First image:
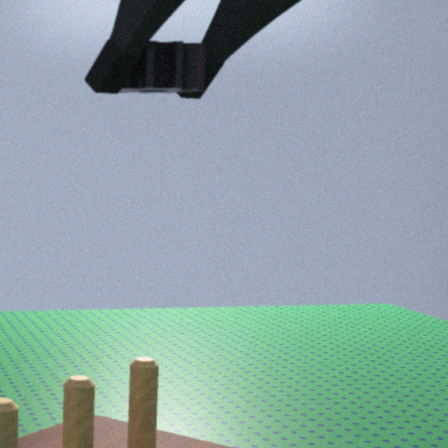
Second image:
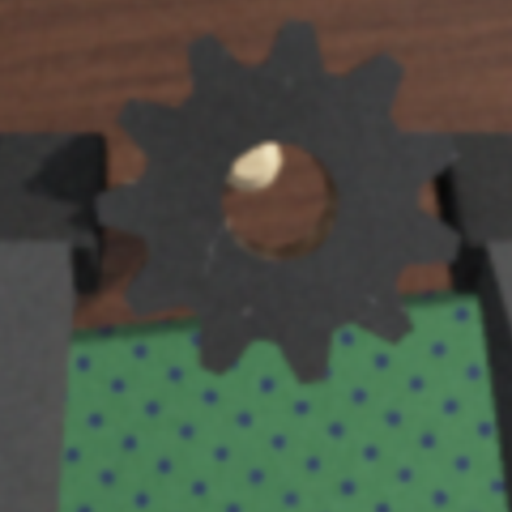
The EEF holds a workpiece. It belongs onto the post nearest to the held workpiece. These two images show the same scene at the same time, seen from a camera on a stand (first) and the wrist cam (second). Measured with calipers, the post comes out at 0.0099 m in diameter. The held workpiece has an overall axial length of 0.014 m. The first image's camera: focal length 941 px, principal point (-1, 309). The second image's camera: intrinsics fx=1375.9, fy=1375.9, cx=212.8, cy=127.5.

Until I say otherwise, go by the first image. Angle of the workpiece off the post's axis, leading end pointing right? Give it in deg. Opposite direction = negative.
0
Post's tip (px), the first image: (144, 359)
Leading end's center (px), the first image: (153, 90)
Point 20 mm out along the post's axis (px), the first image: (146, 301)
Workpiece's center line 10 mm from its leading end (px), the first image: (154, 59)
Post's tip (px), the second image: (248, 160)
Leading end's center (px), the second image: (273, 193)
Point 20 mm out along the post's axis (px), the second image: (252, 164)
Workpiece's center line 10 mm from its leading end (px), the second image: (278, 199)
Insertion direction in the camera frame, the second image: [0.00, -0.01, 1.00]
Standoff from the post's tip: 89.6 mm
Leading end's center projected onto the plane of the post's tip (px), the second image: (249, 160)
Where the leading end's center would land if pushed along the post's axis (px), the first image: (144, 359)
